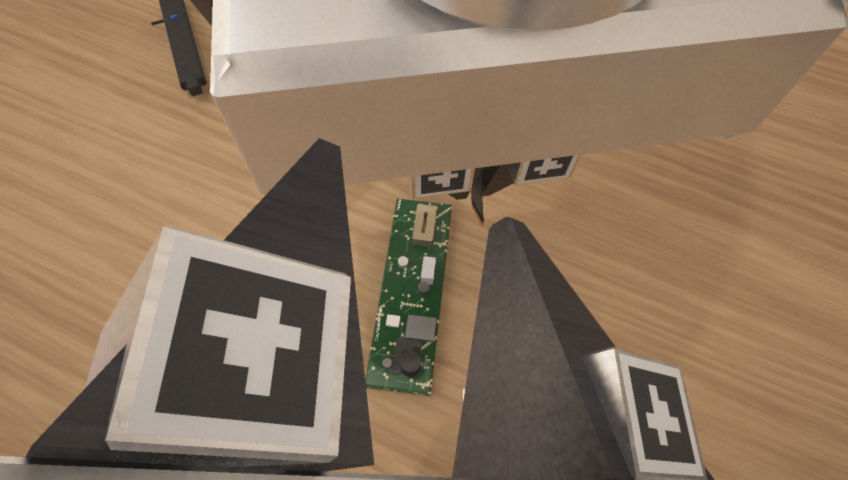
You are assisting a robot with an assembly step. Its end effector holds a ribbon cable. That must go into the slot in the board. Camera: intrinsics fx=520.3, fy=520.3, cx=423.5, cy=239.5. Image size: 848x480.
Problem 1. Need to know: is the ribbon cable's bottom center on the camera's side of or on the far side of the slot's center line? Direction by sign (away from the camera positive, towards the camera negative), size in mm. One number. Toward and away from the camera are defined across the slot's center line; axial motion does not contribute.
-1
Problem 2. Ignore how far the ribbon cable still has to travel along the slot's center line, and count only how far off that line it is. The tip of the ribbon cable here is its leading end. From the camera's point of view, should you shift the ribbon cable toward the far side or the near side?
The far side
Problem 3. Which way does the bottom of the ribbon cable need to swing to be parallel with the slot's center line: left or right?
left
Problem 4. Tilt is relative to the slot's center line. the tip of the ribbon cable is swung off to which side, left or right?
right
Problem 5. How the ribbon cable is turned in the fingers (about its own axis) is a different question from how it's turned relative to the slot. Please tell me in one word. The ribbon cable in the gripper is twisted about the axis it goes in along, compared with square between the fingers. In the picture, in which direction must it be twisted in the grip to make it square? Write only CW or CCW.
CW
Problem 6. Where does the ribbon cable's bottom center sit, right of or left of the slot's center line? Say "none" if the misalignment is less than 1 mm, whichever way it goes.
right
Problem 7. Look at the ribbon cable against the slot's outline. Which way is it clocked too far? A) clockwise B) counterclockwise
B
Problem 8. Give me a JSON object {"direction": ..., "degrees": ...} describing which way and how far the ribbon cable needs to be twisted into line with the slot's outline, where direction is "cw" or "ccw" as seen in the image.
{"direction": "cw", "degrees": 31}
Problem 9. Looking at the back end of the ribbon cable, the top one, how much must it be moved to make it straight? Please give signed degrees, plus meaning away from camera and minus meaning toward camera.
+7°
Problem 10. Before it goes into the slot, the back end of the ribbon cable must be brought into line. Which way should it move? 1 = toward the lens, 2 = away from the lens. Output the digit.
2
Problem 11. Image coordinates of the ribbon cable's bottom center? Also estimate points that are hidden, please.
(478, 217)
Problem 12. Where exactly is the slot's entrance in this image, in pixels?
(424, 222)
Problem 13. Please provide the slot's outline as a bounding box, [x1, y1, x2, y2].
[421, 211, 427, 232]
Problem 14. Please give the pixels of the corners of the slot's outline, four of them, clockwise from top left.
(424, 211), (427, 212), (424, 232), (421, 232)
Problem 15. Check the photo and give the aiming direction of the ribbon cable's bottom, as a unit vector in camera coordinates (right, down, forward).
[0.12, 0.37, 0.92]
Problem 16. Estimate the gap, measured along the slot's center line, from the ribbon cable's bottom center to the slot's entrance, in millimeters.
11 mm
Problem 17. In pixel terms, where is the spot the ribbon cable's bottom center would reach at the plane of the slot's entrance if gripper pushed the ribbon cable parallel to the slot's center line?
(475, 231)
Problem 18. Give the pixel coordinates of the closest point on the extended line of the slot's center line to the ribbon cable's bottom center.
(425, 208)
